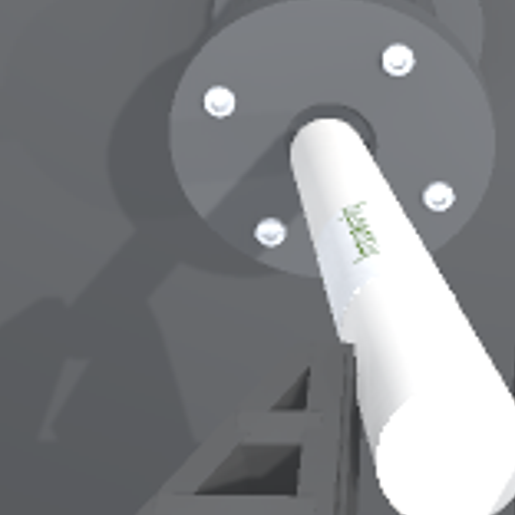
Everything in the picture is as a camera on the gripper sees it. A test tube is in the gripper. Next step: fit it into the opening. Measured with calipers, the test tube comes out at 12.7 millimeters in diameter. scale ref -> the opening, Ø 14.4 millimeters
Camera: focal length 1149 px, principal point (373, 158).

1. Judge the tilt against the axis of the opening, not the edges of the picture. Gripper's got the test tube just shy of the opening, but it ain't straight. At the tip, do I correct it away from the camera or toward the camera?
Toward
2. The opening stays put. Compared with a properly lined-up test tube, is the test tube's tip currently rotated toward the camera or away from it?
The tip is rotated 19.1° away from the camera.
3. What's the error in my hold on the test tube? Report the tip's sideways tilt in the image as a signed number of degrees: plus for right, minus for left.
-7.2°
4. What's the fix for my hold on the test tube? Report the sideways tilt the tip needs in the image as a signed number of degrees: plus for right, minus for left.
7.2°
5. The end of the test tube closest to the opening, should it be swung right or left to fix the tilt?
It should be swung right.
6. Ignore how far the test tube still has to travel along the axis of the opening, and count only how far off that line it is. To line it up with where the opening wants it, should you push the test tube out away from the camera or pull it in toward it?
Push out
